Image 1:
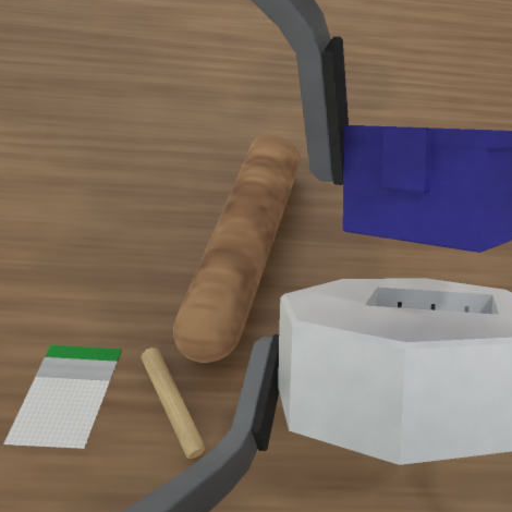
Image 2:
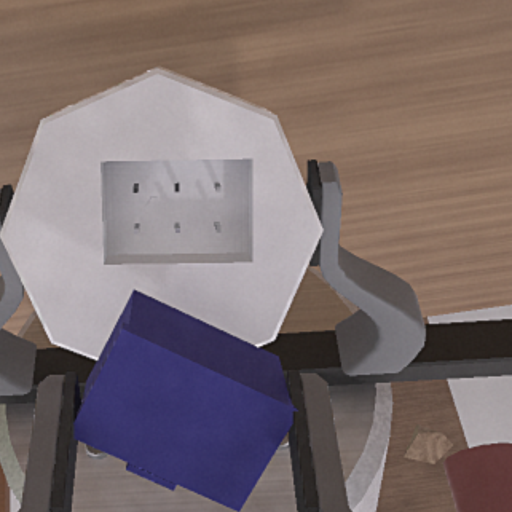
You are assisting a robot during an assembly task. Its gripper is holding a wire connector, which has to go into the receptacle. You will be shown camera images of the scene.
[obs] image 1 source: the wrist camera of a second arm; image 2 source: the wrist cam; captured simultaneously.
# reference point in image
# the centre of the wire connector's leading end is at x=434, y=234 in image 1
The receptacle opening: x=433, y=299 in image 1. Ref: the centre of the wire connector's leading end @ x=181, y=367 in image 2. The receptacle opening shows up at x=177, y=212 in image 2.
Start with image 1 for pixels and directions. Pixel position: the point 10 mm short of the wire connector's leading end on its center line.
x=437, y=162

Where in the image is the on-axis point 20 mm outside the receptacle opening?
x=439, y=184

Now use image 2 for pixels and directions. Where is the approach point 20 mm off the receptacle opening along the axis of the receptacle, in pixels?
x=179, y=244

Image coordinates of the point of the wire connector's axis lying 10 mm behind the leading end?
x=182, y=404

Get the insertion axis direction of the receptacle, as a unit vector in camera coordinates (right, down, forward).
[0.02, -0.20, 0.98]

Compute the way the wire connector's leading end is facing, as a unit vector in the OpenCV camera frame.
[0.03, -0.27, 0.96]

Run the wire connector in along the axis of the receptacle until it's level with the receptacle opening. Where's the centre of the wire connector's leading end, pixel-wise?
x=180, y=334

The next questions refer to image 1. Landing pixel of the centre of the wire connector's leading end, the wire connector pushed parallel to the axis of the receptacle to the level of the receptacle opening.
x=429, y=328

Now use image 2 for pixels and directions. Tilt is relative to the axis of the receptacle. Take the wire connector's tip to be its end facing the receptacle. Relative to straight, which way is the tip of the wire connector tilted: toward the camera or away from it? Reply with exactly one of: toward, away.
toward

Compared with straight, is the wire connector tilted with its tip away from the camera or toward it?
It's tilted with its tip toward the camera.

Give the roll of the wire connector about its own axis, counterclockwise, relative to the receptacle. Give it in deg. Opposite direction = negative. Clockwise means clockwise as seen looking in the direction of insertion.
-27

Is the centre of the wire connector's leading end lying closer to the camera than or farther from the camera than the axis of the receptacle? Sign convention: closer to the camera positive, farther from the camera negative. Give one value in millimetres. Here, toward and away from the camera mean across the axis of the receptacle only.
-18.3

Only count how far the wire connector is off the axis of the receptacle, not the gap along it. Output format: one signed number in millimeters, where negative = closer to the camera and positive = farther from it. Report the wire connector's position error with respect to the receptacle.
18.3

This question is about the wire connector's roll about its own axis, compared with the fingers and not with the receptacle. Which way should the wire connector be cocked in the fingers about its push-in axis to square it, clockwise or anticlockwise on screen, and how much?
anticlockwise, 27°

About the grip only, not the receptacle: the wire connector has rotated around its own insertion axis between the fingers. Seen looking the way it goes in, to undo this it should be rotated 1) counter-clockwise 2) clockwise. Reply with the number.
1
